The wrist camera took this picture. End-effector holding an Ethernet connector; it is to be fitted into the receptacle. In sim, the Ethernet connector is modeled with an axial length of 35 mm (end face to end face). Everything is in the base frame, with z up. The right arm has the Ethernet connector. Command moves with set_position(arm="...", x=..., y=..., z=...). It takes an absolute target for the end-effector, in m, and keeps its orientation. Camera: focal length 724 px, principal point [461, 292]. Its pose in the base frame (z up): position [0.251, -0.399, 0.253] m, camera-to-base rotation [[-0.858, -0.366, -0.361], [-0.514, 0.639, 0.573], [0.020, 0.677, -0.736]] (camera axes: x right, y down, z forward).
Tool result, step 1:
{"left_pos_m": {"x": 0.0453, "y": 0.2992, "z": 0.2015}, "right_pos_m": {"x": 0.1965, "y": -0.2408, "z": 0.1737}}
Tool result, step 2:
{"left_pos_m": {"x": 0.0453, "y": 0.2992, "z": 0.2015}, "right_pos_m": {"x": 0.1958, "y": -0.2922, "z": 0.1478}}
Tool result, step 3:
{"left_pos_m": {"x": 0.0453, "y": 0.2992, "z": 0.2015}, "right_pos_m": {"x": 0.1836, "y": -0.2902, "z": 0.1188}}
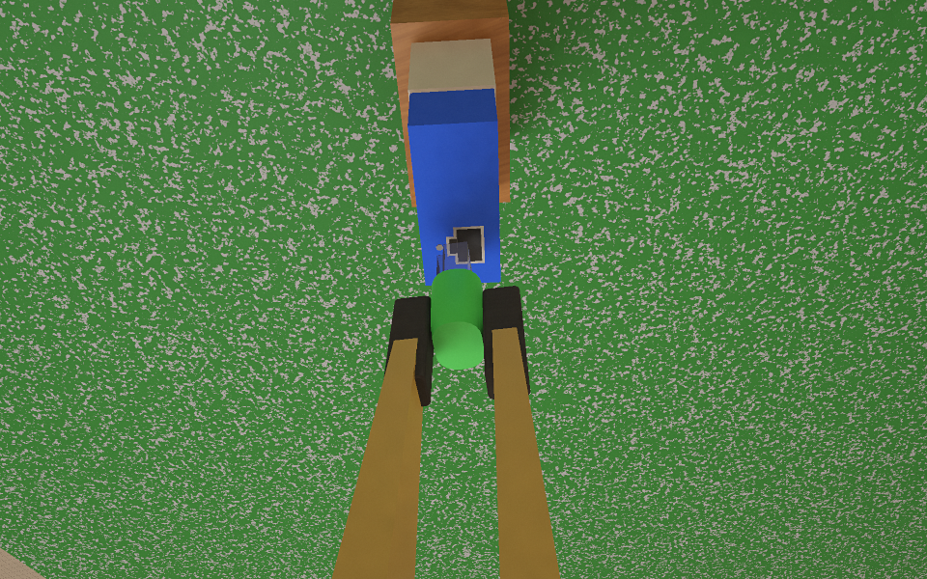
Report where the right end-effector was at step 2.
{"x": 0.1958, "y": -0.2922, "z": 0.1478}
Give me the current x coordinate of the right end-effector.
0.1836
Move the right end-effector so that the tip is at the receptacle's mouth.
set_position(arm="right", x=0.1800, y=-0.2907, z=0.1109)
